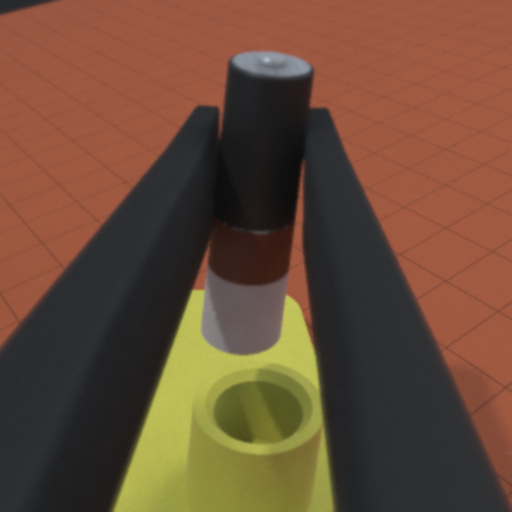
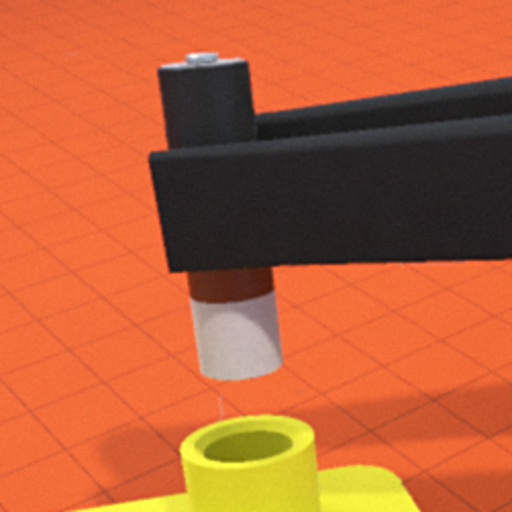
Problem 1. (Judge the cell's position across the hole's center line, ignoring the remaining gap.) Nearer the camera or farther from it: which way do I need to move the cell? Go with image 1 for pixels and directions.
Farther from it.

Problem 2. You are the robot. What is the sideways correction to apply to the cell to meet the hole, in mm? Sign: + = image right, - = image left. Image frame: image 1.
+4.9 mm
